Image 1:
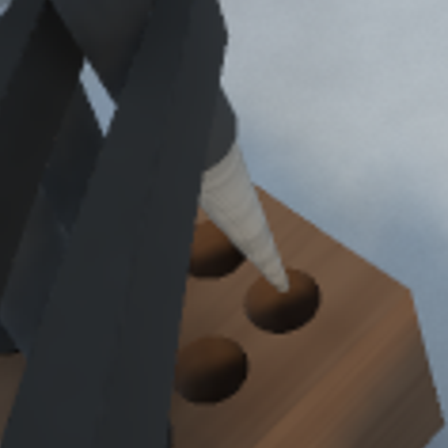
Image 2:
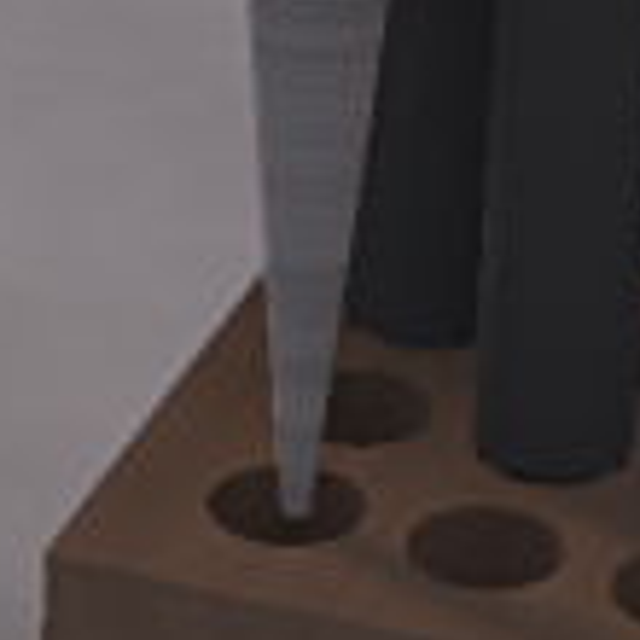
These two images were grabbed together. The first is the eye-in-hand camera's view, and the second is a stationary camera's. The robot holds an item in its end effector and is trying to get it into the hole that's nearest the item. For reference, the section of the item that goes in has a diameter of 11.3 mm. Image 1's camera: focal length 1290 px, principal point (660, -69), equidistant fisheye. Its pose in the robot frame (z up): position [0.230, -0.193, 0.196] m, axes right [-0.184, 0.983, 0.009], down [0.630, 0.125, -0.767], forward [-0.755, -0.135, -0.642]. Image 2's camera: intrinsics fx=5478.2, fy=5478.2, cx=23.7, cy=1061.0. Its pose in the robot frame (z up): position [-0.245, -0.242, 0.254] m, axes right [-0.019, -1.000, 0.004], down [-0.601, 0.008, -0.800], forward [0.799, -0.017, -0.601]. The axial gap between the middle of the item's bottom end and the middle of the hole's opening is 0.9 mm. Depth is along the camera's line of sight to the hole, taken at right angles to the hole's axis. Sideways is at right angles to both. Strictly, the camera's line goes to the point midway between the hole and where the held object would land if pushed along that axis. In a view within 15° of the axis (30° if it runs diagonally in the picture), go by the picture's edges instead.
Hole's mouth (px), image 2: (286, 505)
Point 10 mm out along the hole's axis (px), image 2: (291, 396)
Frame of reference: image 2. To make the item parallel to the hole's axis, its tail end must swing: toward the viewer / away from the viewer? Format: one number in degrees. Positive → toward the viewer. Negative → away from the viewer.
9
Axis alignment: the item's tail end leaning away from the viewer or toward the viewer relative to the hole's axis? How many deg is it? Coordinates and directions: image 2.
Away, 9°
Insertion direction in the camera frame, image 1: [-0.01, 0.77, 0.64]
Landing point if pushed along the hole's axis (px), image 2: (295, 519)
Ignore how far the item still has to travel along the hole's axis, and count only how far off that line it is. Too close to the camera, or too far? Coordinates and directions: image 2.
Too close.
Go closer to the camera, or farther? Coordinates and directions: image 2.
Farther.
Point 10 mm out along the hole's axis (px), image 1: (268, 264)
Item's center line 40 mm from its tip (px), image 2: (315, 22)
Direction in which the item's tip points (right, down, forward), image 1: [0.03, 0.66, 0.75]
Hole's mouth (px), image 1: (282, 300)
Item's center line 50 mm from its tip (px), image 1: (179, 114)
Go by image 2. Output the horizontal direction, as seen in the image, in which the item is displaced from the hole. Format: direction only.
right
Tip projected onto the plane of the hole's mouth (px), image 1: (284, 288)
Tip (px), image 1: (282, 285)
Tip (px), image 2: (295, 510)
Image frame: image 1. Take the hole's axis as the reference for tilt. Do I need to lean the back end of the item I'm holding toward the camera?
No.
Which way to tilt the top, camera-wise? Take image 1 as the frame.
Away from the camera.
